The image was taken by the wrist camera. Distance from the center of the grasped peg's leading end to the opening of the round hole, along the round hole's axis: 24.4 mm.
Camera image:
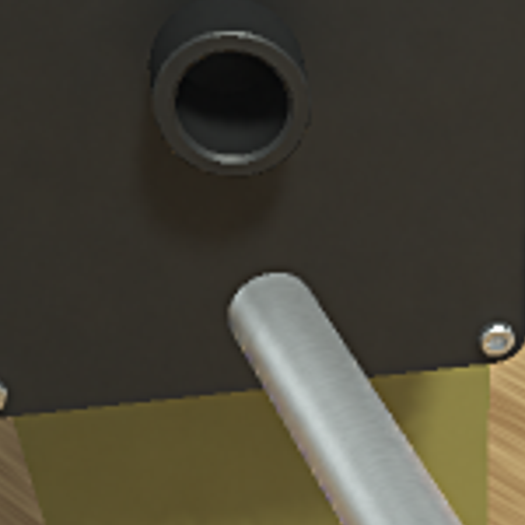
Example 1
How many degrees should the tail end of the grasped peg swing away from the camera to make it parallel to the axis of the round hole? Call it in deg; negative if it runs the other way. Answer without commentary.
1

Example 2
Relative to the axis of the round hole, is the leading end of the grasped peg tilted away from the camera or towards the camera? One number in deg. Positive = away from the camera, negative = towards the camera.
1

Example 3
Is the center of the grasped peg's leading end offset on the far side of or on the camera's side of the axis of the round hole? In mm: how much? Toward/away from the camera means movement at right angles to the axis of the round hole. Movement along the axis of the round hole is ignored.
14.9 mm to the far side

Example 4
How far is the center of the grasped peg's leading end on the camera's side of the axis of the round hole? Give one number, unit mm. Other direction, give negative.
-14.9

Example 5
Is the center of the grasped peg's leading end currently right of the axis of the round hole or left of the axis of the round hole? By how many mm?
1.3 mm right

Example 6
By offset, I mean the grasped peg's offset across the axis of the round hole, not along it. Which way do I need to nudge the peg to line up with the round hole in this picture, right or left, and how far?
Left, 1.3 mm

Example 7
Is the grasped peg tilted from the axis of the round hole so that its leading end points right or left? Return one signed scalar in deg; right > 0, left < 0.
-14

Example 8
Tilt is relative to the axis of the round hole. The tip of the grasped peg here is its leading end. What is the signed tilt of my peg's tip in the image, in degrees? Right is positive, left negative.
-14°
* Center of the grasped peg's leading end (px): (271, 311)
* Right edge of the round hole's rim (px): (288, 103)
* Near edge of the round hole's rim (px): (225, 55)
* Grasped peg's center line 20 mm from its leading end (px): (326, 401)
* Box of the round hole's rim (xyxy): [175, 54, 289, 158]
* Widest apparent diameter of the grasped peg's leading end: 88 px
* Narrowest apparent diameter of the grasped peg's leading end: 71 px
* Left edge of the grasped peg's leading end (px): (228, 322)
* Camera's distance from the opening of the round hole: 20.8 cm
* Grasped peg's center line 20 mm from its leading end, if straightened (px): (285, 411)
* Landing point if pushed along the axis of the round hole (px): (256, 207)
